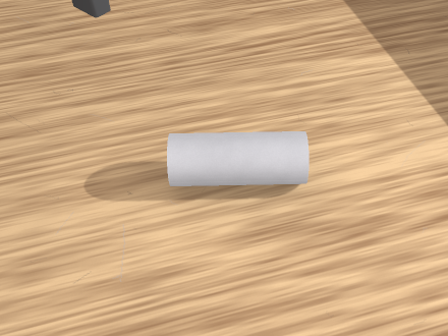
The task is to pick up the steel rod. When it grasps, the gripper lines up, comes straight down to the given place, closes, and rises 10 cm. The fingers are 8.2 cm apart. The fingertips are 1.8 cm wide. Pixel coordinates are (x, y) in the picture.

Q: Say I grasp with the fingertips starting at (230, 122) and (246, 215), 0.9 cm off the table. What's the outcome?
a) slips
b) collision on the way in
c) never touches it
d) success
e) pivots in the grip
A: d
